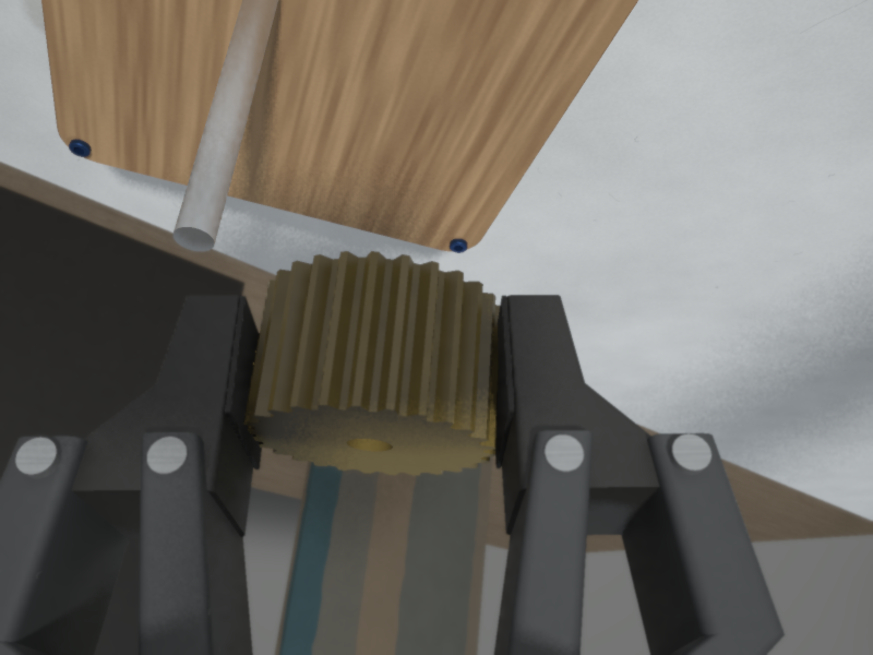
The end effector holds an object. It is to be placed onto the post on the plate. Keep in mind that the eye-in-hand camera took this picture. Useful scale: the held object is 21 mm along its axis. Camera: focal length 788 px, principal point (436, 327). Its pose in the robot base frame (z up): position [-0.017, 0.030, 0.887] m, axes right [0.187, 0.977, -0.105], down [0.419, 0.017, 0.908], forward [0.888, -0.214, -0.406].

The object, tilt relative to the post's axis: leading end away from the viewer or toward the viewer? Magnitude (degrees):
toward, 7 degrees

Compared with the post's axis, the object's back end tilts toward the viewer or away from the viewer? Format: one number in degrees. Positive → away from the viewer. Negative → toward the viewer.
7

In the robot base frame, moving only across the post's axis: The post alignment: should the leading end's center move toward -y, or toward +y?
-y

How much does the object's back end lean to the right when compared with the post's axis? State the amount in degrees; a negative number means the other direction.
1

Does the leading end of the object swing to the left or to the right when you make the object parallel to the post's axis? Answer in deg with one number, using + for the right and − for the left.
1

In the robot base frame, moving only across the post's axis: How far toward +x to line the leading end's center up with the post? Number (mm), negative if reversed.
-9

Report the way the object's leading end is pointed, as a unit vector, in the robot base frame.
[-0.01, -0.03, -1.00]

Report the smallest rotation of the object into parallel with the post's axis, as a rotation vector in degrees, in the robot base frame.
[-2, -7, 0]

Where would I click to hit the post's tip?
(193, 239)

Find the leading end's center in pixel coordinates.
(384, 308)

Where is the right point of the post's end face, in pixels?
(214, 243)

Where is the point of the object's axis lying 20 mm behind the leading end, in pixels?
(370, 437)

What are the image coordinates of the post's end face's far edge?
(193, 250)

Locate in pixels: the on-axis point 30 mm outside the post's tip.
(143, 420)

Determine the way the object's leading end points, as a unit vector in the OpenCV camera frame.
[0.07, -0.91, 0.40]

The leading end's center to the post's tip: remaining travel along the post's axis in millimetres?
8 mm

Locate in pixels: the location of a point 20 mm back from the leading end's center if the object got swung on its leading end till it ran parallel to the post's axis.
(370, 431)

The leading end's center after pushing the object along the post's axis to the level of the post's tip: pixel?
(389, 266)
